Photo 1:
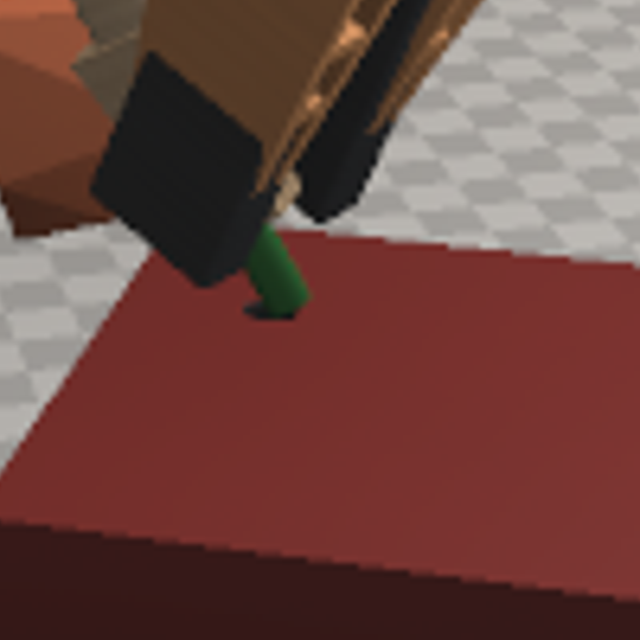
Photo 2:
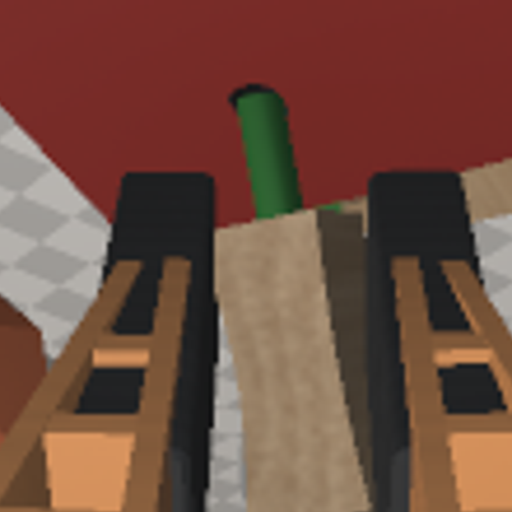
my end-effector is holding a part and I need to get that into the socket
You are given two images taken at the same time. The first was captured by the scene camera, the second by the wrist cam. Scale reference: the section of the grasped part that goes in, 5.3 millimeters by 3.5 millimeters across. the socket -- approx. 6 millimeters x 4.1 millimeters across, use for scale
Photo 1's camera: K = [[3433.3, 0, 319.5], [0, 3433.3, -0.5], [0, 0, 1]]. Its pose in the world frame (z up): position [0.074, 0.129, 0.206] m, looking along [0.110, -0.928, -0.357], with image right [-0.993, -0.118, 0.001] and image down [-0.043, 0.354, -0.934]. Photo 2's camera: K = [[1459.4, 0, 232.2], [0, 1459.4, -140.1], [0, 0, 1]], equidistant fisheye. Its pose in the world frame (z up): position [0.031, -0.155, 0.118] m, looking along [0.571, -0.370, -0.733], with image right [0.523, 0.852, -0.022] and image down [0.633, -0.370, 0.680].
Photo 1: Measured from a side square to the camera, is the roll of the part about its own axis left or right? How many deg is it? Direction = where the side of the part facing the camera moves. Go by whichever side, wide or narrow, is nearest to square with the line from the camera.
Hard to tell from this view: somewhere between 38.0° left and 23.0° right. I'd look again from closer, or from another side.

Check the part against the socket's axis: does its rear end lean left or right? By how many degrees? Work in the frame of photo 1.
left, 28.2°

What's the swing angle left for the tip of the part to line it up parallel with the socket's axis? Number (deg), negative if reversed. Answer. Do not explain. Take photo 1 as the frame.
28.2

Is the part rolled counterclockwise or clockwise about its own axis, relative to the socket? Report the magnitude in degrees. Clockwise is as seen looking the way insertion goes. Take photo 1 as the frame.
clockwise, 0.1°

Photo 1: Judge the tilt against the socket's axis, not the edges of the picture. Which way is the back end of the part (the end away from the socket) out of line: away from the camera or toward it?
Away from the camera

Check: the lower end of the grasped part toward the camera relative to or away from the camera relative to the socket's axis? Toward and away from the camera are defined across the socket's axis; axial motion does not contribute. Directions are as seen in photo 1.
toward
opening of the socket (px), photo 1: (270, 310)
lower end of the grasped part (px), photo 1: (291, 306)
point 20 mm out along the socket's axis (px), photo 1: (269, 143)
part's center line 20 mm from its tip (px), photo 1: (203, 151)
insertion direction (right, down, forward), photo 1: [0.00, 0.93, 0.36]
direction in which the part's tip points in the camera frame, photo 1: [0.47, 0.86, 0.19]
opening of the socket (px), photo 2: (259, 106)
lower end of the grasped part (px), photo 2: (259, 98)
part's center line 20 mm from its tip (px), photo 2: (301, 326)
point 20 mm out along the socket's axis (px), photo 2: (256, 301)
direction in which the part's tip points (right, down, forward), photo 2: [-0.17, -0.93, 0.33]
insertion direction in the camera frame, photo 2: [0.02, -0.68, 0.73]
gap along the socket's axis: 1.4 mm
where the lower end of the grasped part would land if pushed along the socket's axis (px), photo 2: (259, 85)
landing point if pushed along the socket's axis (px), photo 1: (291, 318)

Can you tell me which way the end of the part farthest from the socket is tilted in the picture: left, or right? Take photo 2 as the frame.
Right
